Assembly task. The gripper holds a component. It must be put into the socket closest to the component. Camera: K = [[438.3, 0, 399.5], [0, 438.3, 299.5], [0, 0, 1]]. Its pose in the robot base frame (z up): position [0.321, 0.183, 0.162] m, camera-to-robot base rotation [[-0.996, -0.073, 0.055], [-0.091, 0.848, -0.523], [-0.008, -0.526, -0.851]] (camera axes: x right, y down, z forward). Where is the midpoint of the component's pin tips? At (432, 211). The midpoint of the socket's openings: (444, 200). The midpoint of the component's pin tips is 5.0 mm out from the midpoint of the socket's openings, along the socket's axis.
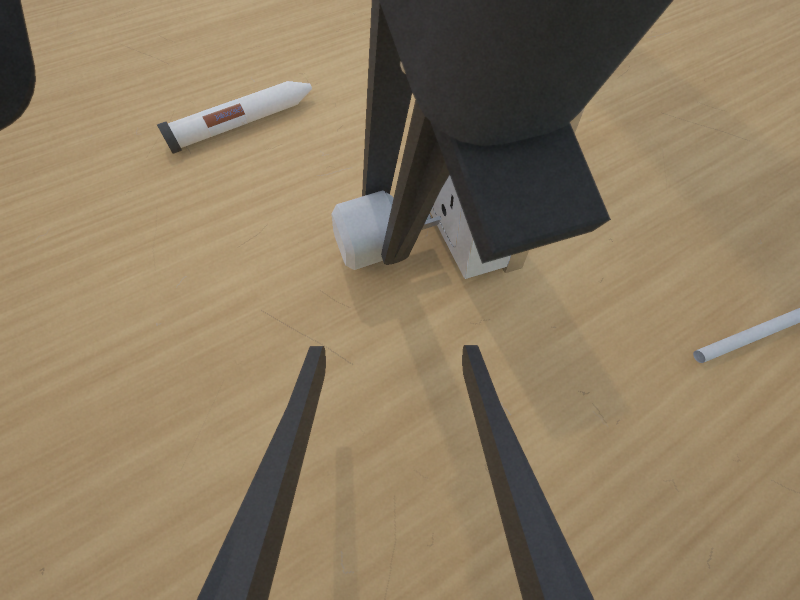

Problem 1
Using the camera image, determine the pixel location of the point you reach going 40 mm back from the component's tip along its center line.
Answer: (344, 239)

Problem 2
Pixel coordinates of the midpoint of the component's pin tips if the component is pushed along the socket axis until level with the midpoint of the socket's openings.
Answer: (442, 208)

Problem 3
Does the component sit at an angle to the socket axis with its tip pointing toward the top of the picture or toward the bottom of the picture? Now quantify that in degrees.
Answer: Up, 3°

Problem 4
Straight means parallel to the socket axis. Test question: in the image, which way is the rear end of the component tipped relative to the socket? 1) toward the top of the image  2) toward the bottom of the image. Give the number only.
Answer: 2

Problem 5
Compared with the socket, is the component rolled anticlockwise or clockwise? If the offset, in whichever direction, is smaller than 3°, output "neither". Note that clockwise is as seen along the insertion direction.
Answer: Clockwise

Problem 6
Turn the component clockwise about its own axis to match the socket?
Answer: No

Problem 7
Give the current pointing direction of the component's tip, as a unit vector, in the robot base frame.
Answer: [-0.89, -0.45, 0.02]

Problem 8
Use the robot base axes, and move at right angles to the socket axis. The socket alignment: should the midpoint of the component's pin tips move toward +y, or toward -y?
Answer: +y

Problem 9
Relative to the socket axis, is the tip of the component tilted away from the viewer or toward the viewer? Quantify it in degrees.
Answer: Away, 1°

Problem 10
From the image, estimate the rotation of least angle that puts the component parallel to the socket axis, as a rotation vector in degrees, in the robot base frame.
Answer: [0, -1, -3]

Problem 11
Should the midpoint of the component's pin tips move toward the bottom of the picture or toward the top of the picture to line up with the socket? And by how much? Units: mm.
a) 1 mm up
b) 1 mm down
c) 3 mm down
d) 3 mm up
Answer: d

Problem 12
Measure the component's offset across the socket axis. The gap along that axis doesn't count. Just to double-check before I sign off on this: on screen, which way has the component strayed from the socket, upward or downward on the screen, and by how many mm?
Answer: Downward, 3 mm

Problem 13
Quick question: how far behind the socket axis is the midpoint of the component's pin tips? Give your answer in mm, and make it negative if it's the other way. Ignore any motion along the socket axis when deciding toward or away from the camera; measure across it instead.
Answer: 5

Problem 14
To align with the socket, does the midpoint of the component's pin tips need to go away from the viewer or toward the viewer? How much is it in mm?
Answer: Toward, 5 mm

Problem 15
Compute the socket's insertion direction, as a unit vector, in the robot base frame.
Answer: [-0.91, -0.41, 0.00]
